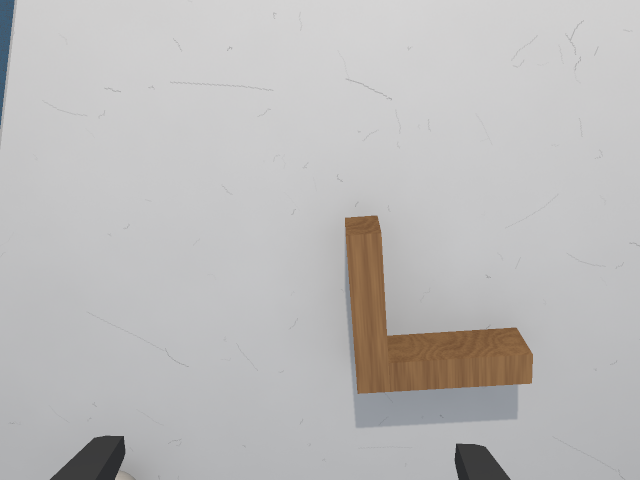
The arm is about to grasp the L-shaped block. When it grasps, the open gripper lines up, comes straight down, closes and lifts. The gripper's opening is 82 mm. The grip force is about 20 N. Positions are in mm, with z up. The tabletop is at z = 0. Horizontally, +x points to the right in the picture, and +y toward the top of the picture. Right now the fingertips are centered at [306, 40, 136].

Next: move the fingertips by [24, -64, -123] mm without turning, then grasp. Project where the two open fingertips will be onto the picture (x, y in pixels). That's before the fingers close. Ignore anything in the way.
[274, 389] and [447, 392]

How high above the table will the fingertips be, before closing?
14 mm

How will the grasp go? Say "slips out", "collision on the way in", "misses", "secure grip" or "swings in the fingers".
misses

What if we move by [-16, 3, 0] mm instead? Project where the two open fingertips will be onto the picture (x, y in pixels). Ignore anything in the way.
[60, 432] and [391, 440]

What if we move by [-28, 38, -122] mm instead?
[144, 181] and [339, 184]

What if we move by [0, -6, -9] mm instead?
[138, 441] and [446, 448]
